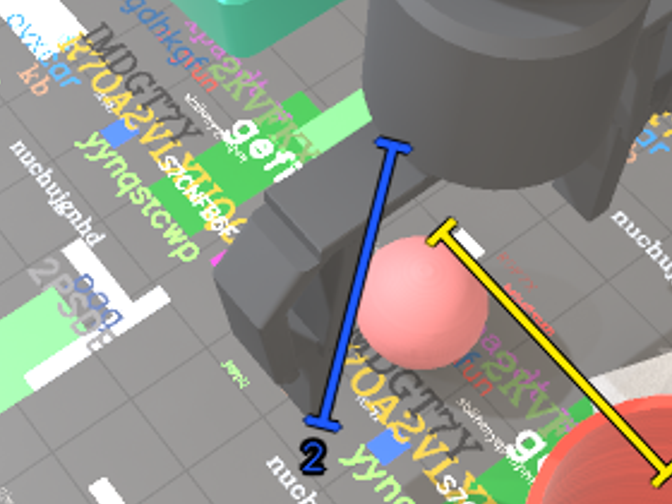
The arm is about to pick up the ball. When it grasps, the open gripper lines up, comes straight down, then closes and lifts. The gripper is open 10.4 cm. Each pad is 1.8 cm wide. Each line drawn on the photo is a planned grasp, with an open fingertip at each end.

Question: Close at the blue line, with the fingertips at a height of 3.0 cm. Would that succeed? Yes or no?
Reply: No
